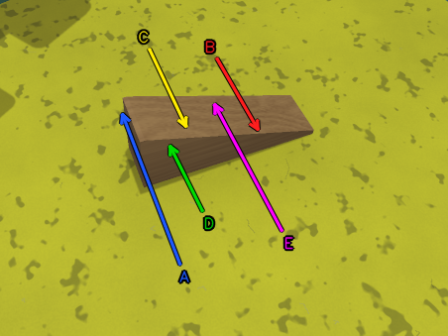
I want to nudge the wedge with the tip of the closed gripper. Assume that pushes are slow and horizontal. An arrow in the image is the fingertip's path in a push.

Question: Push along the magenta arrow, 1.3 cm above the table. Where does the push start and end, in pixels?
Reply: From (281, 230) to (214, 104)

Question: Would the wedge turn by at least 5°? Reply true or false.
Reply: true
